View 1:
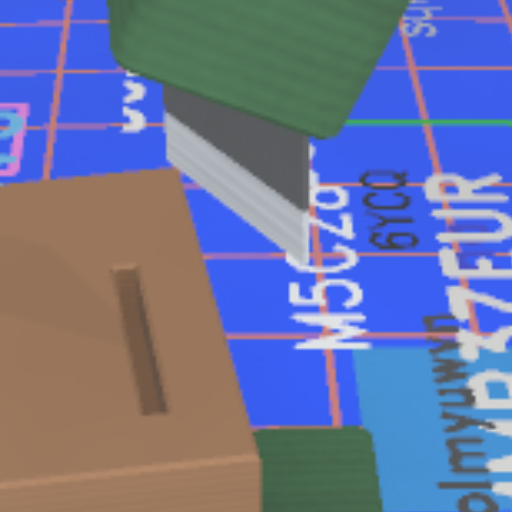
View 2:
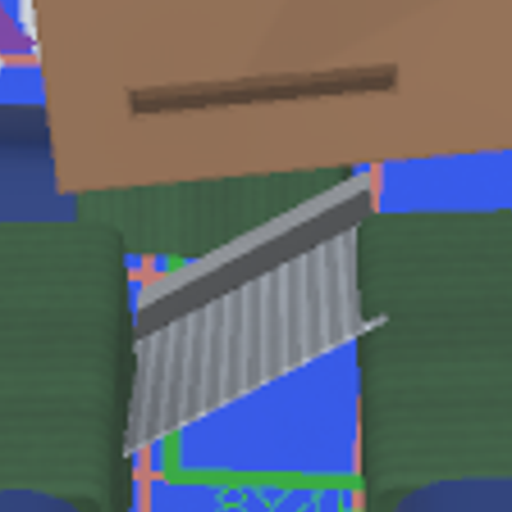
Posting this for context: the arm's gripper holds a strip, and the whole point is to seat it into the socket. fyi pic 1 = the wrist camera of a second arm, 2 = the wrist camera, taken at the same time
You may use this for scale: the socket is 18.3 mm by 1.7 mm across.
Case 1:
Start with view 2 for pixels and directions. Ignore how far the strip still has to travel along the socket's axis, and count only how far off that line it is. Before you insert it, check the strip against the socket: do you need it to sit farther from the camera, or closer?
Closer
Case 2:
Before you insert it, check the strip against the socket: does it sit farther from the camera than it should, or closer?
Farther
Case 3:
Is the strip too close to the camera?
No.
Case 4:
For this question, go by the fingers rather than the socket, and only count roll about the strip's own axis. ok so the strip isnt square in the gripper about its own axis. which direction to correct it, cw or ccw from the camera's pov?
cw
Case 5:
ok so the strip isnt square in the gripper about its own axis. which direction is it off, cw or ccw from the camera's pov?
ccw
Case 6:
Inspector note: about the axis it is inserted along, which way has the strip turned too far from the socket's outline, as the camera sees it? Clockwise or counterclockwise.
counterclockwise
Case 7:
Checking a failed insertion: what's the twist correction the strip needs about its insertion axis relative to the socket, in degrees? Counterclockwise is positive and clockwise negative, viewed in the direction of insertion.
-23°
